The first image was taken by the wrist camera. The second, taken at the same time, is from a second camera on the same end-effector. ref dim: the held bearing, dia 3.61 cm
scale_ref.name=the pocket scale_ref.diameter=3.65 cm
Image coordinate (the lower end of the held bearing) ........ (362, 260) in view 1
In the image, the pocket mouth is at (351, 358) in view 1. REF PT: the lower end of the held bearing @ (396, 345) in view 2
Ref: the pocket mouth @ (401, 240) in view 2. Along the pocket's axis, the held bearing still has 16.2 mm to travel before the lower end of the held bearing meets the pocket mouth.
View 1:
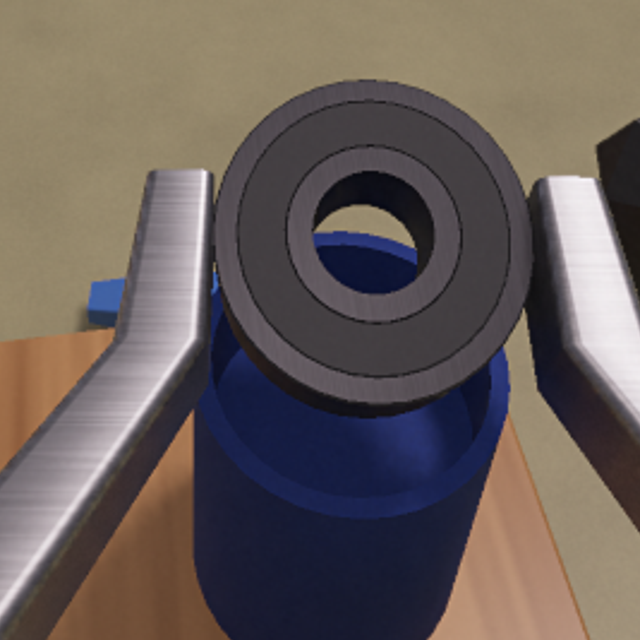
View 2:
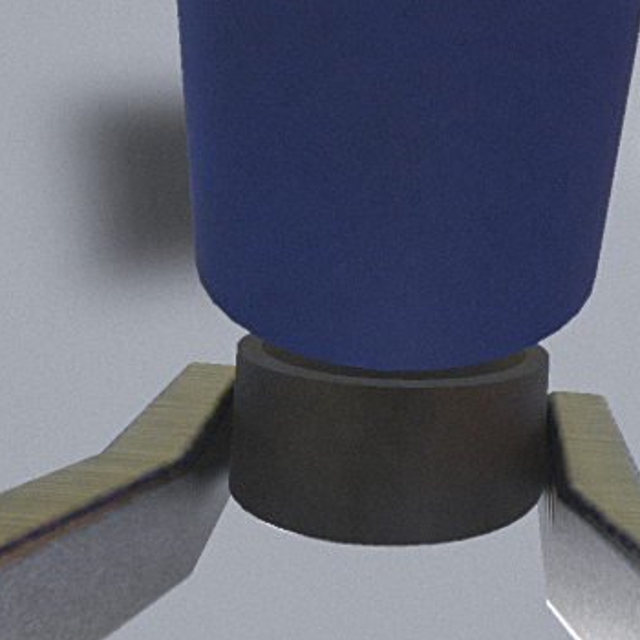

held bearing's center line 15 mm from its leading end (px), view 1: (373, 232)
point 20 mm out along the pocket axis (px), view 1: (365, 260)
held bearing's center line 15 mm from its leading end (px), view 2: (388, 473)
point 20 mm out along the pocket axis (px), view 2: (393, 388)
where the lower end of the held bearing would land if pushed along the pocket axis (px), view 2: (402, 226)
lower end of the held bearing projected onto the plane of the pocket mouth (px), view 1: (351, 338)

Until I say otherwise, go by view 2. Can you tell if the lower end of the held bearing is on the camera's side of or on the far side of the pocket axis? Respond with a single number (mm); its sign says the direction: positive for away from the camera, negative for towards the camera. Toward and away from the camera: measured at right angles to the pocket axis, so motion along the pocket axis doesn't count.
3.0

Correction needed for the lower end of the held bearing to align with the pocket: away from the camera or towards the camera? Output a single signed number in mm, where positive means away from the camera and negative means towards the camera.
-3.0

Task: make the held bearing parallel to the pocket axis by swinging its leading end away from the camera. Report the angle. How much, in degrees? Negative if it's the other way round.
-26

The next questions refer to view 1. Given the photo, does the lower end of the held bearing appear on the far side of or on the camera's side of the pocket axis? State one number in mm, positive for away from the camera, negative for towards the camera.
3.0
